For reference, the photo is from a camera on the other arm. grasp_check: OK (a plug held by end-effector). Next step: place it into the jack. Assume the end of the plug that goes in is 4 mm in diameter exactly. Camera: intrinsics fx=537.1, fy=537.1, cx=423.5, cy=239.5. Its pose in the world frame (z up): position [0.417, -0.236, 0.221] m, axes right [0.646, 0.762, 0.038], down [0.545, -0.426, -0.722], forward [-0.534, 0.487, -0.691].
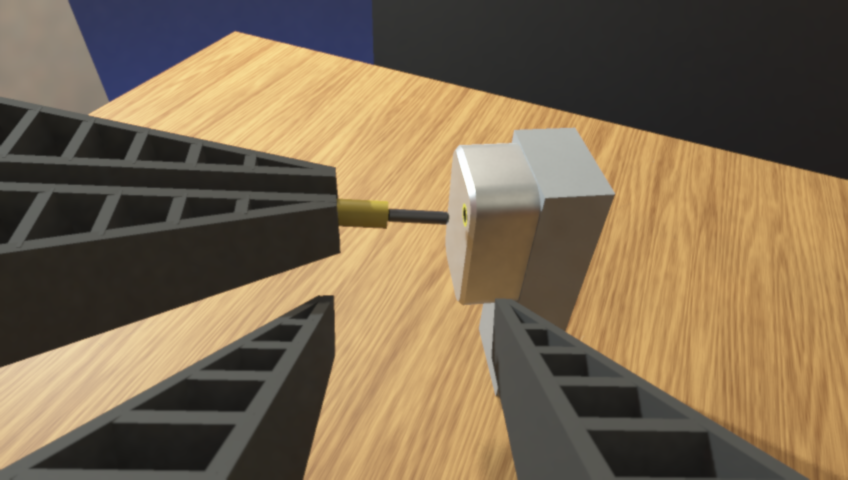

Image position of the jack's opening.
(464, 215)
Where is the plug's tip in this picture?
(448, 218)
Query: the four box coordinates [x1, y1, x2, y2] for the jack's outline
[463, 207, 466, 223]
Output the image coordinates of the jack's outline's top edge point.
(464, 207)
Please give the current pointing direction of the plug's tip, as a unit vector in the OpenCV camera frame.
[0.99, 0.05, 0.13]
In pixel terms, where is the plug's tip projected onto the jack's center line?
(448, 215)
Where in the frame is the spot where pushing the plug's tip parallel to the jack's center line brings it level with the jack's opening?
(464, 217)
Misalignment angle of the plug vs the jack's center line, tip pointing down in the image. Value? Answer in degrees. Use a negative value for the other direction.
+6
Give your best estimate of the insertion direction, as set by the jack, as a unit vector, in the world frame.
[0.55, 0.84, 0.00]
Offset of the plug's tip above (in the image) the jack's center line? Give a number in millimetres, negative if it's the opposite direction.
-1
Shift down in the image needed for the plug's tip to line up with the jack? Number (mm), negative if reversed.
-1
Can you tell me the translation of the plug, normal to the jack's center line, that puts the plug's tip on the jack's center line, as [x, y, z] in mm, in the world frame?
[-0.3, 0.2, 0.6]
